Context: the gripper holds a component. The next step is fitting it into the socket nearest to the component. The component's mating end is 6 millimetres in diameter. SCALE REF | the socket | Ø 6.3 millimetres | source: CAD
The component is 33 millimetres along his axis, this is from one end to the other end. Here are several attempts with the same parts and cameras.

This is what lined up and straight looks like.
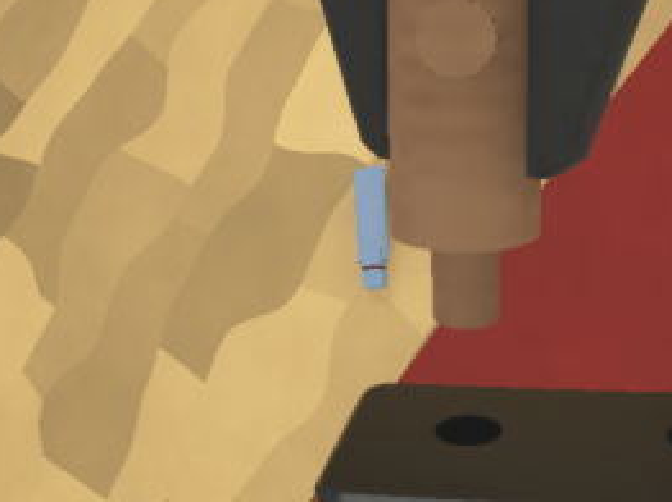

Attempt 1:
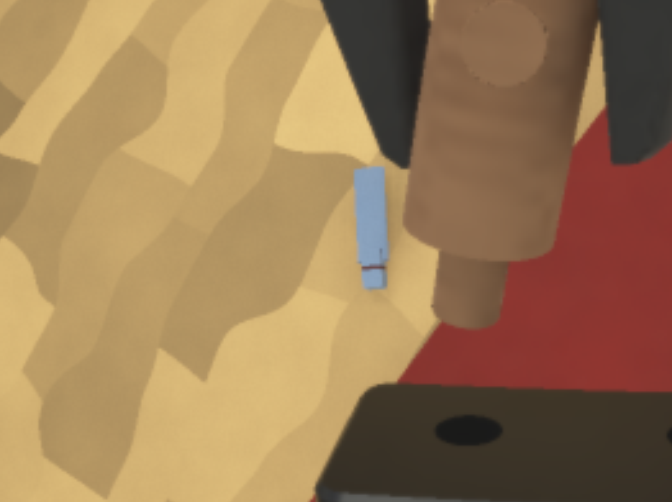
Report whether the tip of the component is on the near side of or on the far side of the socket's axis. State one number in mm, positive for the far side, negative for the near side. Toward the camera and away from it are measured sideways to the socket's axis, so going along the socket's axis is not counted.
-1.4
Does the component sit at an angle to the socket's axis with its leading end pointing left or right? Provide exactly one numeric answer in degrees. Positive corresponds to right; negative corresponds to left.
-9
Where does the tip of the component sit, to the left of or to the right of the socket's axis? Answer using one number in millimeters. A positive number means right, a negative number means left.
-0.1

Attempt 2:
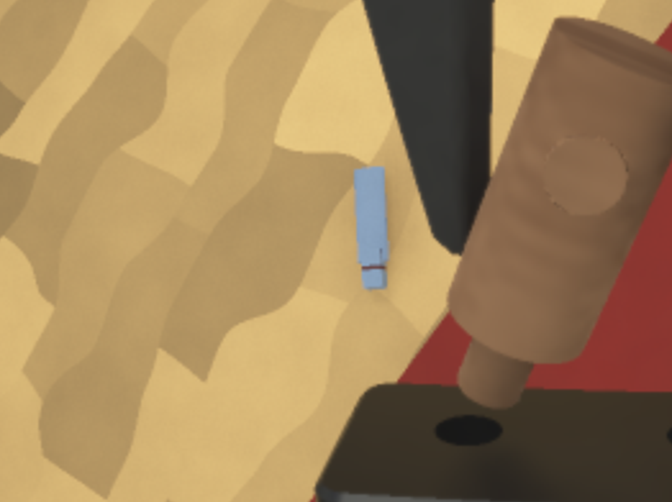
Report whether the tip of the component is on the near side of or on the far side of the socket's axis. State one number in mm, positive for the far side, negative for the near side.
+0.3
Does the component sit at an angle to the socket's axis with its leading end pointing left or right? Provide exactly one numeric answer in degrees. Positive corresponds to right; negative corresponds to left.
-19
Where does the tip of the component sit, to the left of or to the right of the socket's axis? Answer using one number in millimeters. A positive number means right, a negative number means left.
+1.8

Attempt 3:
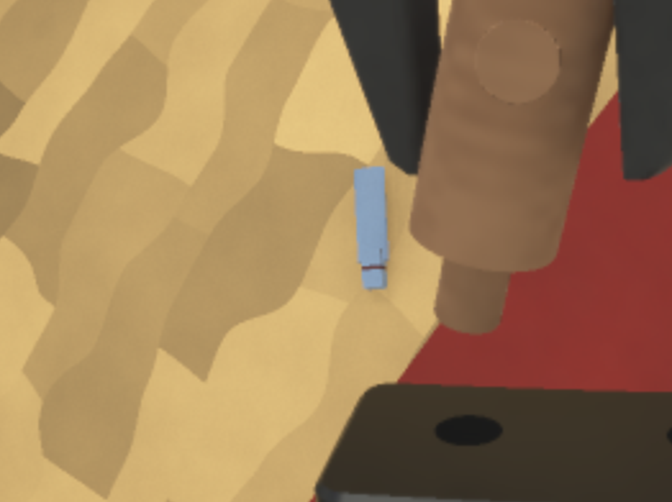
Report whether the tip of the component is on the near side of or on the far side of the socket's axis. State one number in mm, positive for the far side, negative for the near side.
0.0
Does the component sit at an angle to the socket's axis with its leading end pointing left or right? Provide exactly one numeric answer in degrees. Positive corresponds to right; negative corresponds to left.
-11
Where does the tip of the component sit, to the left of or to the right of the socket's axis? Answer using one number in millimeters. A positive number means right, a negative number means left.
0.0

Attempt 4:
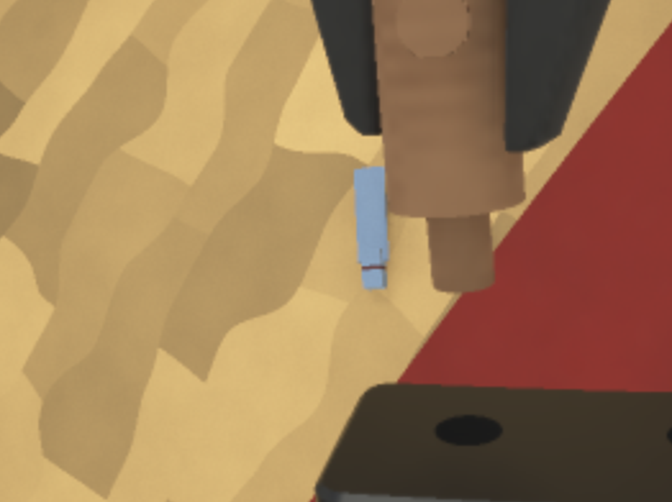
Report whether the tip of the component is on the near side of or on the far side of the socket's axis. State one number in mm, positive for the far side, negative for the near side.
+7.5
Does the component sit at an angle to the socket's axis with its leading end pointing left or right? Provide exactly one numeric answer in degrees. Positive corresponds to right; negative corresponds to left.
+4
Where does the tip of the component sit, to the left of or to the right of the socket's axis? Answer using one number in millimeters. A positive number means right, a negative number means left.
-0.2

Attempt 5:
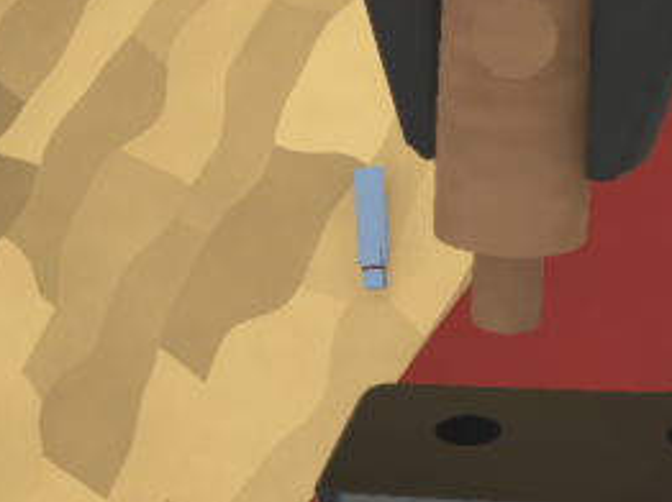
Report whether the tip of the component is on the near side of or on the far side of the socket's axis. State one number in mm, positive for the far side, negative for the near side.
-2.1
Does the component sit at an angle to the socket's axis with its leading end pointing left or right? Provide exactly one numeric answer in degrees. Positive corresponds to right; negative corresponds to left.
-2
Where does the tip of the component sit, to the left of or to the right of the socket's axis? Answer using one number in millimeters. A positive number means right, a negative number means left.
+3.4

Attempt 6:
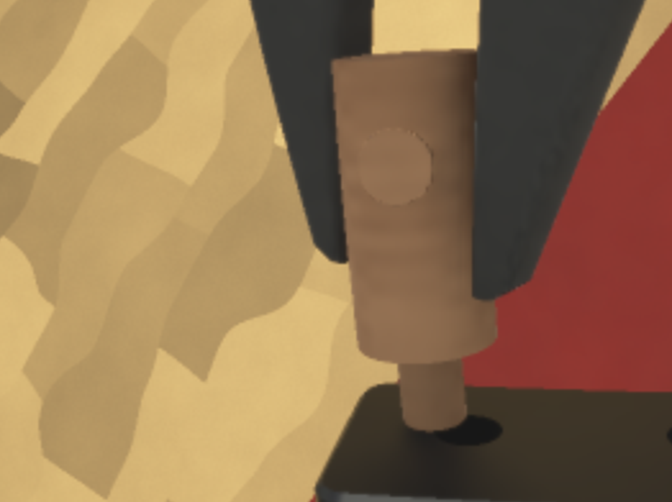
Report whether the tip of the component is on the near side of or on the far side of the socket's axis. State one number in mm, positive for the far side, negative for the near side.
+1.9
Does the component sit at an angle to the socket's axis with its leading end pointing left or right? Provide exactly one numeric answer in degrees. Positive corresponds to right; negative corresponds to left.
+3
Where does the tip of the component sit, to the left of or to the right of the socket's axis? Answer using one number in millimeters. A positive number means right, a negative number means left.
-3.1
